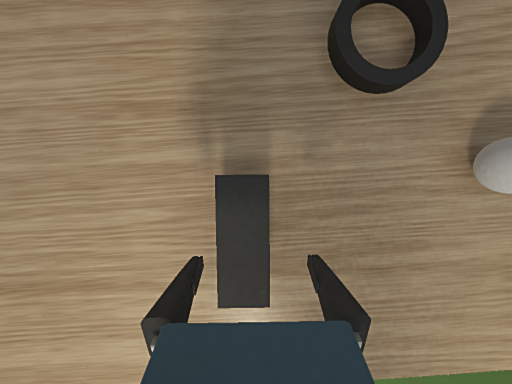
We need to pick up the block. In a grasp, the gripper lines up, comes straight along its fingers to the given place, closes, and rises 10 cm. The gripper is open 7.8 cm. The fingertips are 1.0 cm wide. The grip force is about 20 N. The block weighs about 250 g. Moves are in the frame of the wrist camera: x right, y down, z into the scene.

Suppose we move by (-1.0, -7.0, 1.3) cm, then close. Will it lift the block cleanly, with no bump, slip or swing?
No.

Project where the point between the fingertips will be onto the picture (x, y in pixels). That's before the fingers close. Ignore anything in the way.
(242, 169)

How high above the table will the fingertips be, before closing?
5.9 cm
